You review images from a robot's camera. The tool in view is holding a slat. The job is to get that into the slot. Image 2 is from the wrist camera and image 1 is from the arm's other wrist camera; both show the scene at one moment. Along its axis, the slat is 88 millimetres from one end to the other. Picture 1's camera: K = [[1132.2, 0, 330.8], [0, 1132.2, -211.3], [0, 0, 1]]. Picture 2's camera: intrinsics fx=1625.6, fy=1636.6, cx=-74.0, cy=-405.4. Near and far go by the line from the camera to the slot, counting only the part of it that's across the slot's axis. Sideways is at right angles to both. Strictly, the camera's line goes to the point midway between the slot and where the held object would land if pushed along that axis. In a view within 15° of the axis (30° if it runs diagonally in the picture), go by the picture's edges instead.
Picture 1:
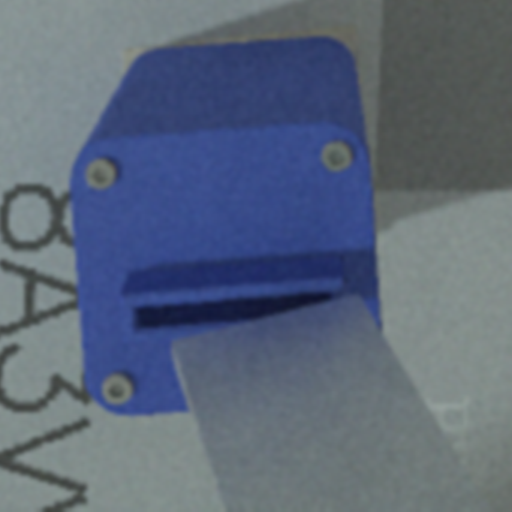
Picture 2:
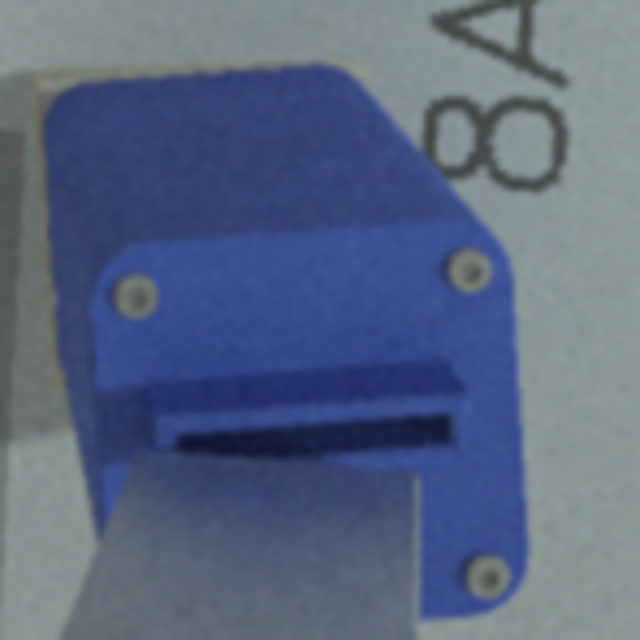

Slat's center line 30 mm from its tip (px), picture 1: (332, 463)
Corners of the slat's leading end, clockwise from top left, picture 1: (171, 340), (357, 293), (358, 308), (172, 356)
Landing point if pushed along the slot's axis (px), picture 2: (265, 448)
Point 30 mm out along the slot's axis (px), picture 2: (399, 625)
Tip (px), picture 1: (267, 323)
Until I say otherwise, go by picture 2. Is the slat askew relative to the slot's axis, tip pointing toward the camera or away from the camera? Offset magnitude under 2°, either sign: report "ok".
Away
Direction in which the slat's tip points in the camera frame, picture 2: [0.29, 0.10, 0.95]
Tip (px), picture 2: (275, 472)
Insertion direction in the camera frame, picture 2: [-0.02, -0.03, 1.00]
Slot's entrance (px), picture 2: (314, 443)
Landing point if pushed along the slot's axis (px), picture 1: (268, 308)
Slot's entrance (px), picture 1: (233, 312)
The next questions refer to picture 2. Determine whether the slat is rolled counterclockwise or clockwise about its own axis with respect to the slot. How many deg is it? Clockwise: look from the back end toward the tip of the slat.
0°
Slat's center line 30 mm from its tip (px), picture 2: (245, 613)
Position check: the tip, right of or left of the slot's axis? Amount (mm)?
Left, 5.1 mm
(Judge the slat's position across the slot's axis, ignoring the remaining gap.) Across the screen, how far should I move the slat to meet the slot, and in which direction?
5.1 mm to the right
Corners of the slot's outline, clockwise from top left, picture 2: (174, 437), (450, 416), (452, 448), (176, 469)
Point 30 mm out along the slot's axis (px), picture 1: (218, 426)
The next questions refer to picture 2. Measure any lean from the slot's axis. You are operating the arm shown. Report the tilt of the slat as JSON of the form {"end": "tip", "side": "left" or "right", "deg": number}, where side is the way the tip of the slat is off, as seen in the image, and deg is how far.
{"end": "tip", "side": "right", "deg": 13}
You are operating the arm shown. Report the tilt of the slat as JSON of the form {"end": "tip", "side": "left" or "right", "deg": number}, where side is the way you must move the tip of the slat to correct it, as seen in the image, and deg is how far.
{"end": "tip", "side": "left", "deg": 13}
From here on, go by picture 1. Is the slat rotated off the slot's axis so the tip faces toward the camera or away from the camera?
Toward
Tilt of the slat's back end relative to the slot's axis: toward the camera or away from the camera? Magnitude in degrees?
Away, 5°
